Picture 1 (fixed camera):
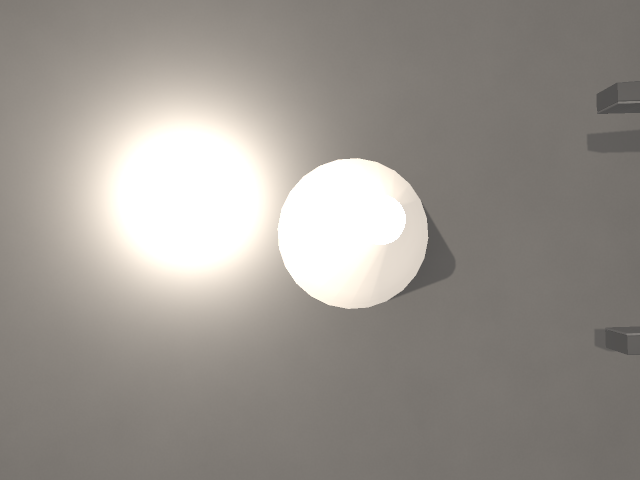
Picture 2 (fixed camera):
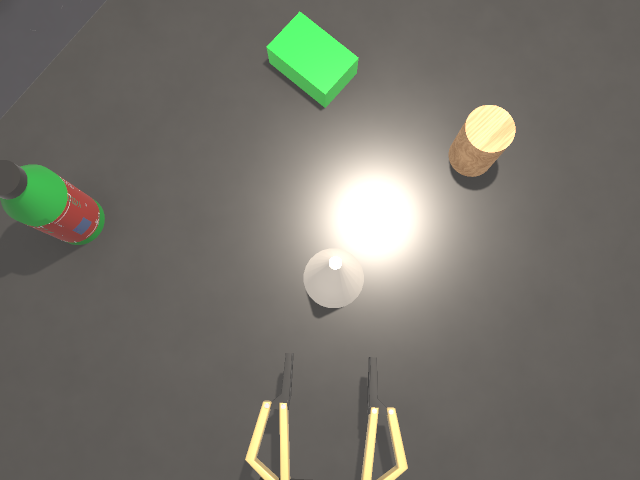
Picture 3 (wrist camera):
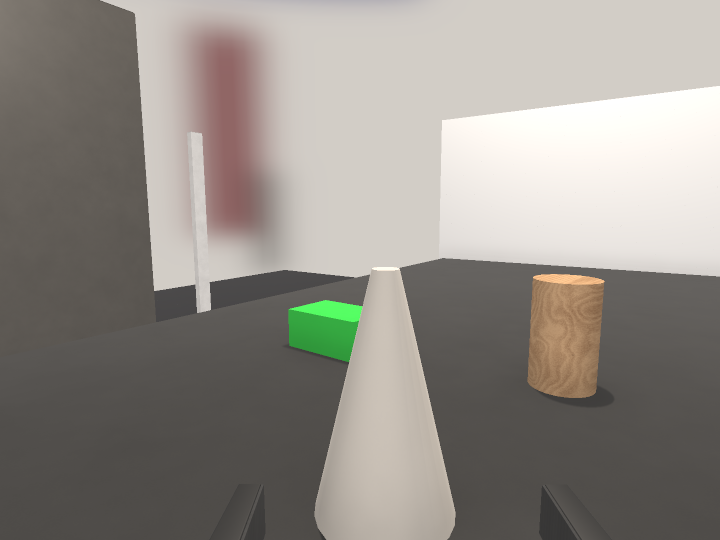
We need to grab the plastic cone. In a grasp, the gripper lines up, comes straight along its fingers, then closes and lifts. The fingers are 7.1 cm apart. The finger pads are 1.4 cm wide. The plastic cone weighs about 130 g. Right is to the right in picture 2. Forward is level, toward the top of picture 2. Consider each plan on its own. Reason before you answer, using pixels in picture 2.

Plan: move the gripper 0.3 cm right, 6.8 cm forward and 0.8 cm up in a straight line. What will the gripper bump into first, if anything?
Path of the gripper's tip: (331, 355) to (333, 281)
Height above the table: 5.8 cm to 6.6 cm
Nothing is in the way.
Answer: Nothing

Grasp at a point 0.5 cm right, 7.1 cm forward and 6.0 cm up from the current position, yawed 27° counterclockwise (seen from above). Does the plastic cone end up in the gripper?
Open fingertips: (299, 287) and (374, 254)
Their height above the table: 11.8 cm
Way in: clear.
Between the pads: nothing. They close 1.3 cm to the side of it.
Answer: No

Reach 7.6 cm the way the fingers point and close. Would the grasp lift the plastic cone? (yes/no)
Open fingertips: (297, 272) and (372, 276)
Their height above the table: 5.8 cm
Way in: clear.
The fingers overlap it by 1.6 cm from their tips.
Width at the pads: 3.7 cm
Once gripped, the pads press on it about 20° from head-on.
Weight: about 130 g
Center of mass: (334, 273)
The pads can hold that.
Answer: yes

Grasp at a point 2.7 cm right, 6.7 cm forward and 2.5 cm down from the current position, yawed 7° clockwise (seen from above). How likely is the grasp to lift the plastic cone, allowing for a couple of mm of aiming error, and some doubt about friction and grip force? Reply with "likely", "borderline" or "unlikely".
Open fingertips: (322, 280) and (393, 292)
Their height above the table: 3.3 cm
Way in: a finger hits the plastic cone at (319, 295).
Answer: unlikely

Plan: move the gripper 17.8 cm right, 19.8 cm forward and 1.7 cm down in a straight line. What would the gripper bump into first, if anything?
Path of the gripper's tip: (331, 355) to (506, 156)
Height above the table: 5.8 cm to 4.1 cm
After 7.9 cm, a finger hits the plastic cone at (342, 291).
Answer: The plastic cone

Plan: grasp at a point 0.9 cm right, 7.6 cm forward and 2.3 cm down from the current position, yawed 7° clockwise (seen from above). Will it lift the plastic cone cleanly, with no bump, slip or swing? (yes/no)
Open fingertips: (304, 271) and (374, 283)
Their height above the table: 3.5 cm
Way in: clear.
The fingers overlap it by 2.2 cm from their tips.
Width at the pads: 4.8 cm
Once gripped, the pads press on it about 15° from head-on.
Weight: about 130 g
Center of mass: (334, 273)
The pads can hold that.
Answer: yes

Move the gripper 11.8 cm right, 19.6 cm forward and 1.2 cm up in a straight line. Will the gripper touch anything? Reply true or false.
Path of the gripper's tip: (331, 355) to (452, 149)
Height above the table: 5.8 cm to 7.0 cm
After 7.0 cm, a finger hits the plastic cone at (331, 289).
Answer: true
